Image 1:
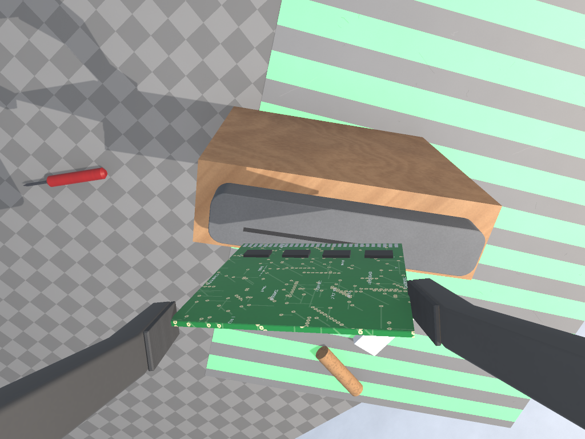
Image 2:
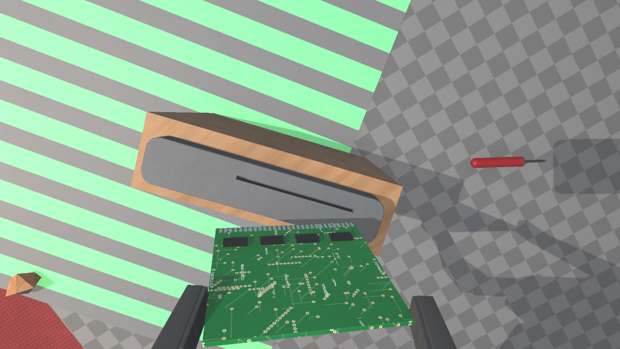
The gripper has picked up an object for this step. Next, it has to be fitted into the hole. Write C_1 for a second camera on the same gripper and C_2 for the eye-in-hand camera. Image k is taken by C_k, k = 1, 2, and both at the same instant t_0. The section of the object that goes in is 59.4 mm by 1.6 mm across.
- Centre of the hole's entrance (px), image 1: (311, 239)
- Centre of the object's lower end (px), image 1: (319, 245)
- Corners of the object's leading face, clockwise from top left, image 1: (246, 243), (399, 243), (399, 247), (246, 247)
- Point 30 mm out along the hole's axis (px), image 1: (315, 277)
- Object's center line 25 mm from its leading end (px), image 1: (308, 271)
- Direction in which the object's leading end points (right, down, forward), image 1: [0.20, -0.27, 0.94]
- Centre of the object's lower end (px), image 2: (287, 226)
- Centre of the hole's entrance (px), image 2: (295, 194)
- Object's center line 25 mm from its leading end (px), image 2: (296, 259)
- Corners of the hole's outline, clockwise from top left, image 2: (238, 175), (353, 208), (352, 212), (237, 179)
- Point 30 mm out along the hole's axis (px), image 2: (292, 210)
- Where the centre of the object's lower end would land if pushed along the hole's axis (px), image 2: (290, 212)
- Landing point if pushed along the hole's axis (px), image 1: (316, 219)
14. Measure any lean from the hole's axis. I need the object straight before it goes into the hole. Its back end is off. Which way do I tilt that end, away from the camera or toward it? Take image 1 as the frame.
Away from the camera.
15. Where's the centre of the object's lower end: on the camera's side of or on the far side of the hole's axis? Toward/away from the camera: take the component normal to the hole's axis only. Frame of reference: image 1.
Camera's side
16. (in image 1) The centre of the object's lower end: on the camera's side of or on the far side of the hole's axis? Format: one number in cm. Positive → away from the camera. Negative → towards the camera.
-0.92
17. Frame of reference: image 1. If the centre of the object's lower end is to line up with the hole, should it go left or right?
Left
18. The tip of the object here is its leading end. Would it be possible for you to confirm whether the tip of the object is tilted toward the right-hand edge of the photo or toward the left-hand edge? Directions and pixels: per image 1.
It is tilted toward the right-hand edge.
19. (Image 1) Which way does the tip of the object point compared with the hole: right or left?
Right
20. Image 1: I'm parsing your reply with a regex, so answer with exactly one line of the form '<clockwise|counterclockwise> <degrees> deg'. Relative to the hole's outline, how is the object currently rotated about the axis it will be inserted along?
counterclockwise 14 deg
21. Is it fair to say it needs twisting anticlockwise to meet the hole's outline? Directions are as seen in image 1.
No
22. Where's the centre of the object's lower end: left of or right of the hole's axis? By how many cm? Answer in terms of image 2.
0.28 cm left
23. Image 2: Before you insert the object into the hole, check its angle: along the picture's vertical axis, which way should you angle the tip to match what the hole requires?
Down
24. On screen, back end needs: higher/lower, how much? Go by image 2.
Higher, 11°
